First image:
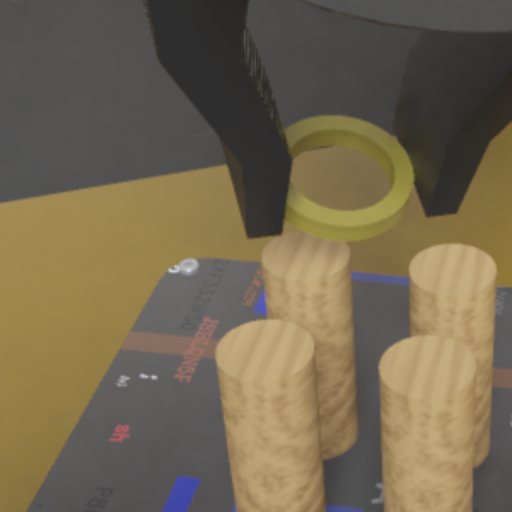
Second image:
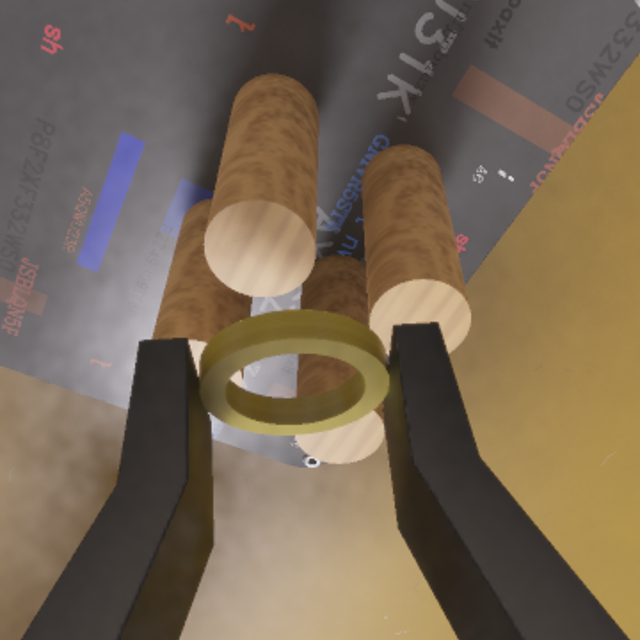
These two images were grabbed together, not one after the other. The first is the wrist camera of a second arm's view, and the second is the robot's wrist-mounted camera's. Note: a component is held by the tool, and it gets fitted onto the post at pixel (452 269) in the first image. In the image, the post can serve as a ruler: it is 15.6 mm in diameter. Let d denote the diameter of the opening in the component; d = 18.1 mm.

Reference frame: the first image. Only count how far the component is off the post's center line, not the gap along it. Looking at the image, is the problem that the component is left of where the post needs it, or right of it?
It's left of it.
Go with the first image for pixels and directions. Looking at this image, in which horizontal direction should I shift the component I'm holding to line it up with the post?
To the right.
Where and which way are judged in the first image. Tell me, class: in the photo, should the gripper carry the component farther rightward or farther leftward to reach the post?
It should carry it farther rightward.
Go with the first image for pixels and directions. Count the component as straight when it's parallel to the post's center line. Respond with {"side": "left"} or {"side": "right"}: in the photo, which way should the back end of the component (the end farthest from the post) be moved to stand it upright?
{"side": "left"}
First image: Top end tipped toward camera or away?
toward
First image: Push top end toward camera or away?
away
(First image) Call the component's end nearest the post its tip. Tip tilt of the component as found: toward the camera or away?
As found, the tip is tilted 16° away from the camera.
